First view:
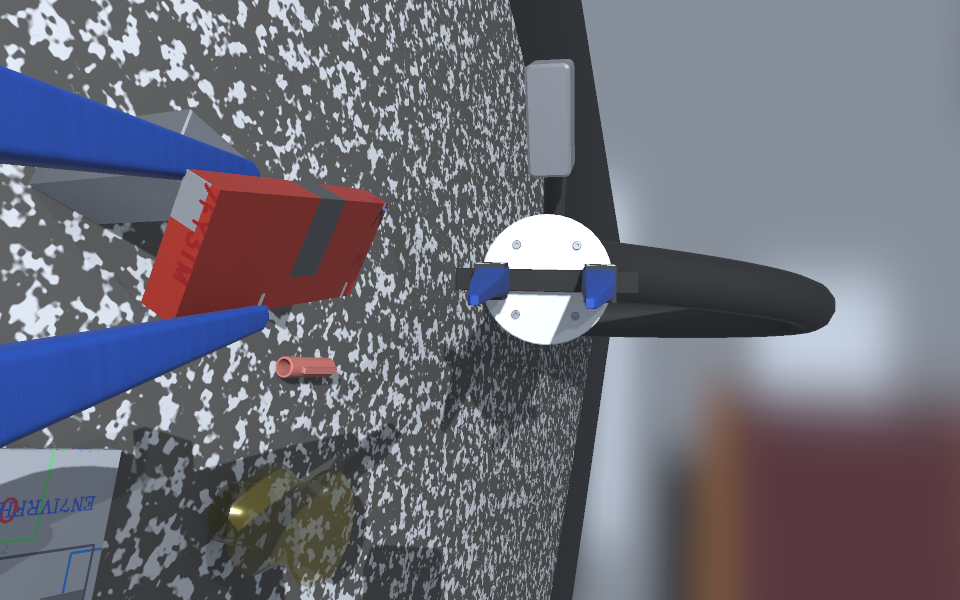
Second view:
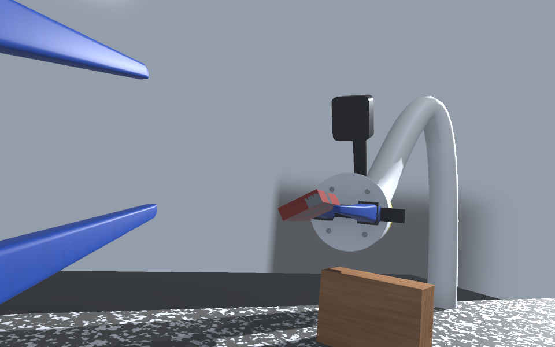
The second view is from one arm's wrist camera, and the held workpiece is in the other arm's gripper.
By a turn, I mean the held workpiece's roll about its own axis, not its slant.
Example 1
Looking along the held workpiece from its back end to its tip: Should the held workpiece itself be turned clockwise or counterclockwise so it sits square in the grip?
counterclockwise
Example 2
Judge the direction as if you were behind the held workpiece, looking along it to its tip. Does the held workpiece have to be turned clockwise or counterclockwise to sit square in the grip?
counterclockwise
